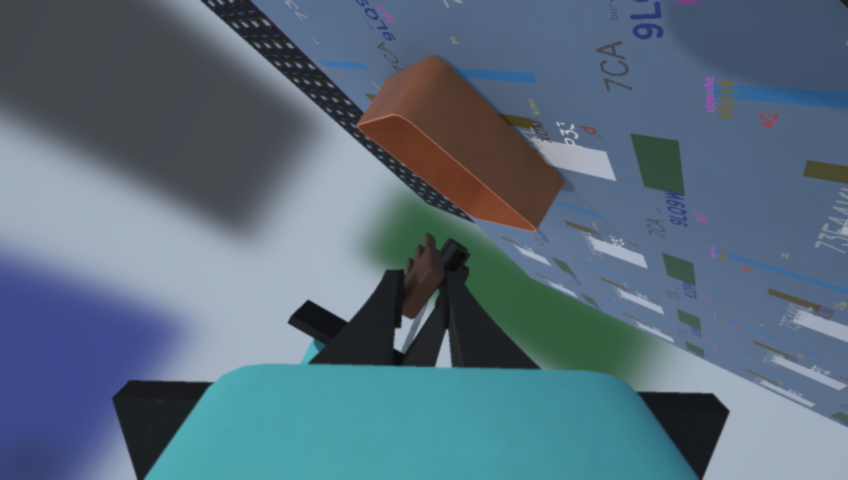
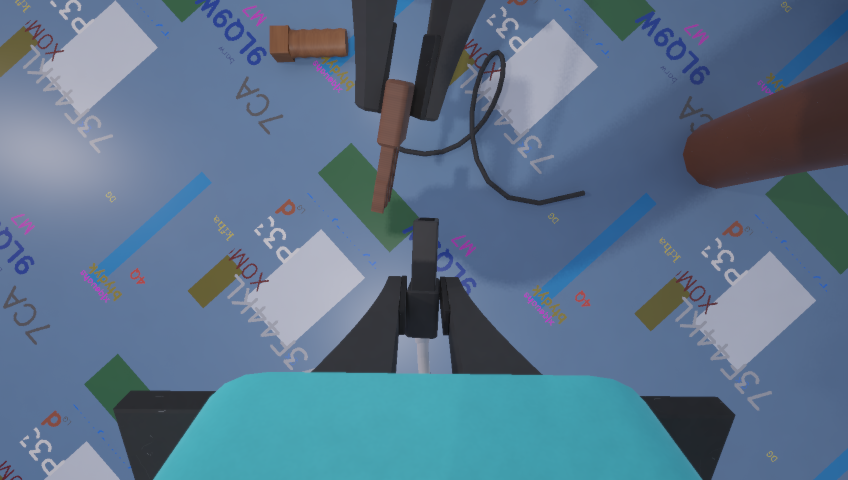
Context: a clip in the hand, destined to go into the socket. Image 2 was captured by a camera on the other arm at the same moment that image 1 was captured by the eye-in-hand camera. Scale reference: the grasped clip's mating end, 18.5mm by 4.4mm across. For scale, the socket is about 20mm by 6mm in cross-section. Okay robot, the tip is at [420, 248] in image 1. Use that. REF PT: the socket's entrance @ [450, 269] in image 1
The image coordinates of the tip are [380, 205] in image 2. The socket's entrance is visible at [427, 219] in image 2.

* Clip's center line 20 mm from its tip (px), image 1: [420, 266]
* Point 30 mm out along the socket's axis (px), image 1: [456, 278]
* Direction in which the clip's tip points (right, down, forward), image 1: [-0.01, -0.36, 0.93]
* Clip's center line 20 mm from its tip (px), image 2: [390, 152]
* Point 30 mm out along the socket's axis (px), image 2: [430, 136]
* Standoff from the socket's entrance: 4 mm
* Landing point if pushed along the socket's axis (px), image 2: [380, 217]
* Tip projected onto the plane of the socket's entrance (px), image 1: [420, 248]
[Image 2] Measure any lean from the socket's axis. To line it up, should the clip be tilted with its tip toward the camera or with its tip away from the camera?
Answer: Tilt it 16° with its tip toward the camera.
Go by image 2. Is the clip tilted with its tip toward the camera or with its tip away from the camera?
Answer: It's tilted 16° with its tip away from the camera.
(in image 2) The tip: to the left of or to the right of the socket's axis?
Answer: Left
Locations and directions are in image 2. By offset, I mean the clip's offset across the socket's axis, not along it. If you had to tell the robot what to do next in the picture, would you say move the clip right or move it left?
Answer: I'd say move it right.
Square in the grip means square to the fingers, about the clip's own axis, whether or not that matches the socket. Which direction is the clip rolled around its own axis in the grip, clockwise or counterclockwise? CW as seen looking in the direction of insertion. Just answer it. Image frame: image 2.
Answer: Clockwise
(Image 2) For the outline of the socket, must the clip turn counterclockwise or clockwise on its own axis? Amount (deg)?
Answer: Clockwise, 1°
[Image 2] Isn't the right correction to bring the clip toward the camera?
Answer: Yes
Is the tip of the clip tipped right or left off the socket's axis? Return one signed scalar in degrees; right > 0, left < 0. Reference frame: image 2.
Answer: -9
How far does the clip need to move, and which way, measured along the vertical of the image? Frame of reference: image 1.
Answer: 10 mm toward the bottom
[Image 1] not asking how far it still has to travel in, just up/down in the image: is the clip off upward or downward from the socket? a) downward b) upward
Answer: b
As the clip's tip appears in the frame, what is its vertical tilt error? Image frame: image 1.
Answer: Tip tilted up
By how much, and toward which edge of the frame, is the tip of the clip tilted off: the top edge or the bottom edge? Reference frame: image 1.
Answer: 18° toward the top edge
